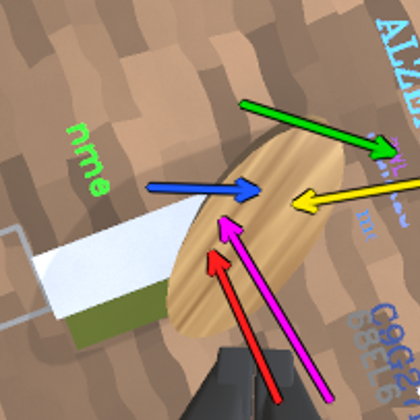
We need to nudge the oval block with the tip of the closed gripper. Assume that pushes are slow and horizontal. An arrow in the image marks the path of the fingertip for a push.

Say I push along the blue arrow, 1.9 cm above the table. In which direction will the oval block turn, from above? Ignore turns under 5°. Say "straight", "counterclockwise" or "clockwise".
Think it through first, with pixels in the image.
The push goes from [150, 187] to [255, 190].
In the image, it goes mostly right.
The center of mass is at [255, 220].
The push's line passes above the center of mass.
Pushing right, above the center of mass, turns it clockwise.
Answer: clockwise
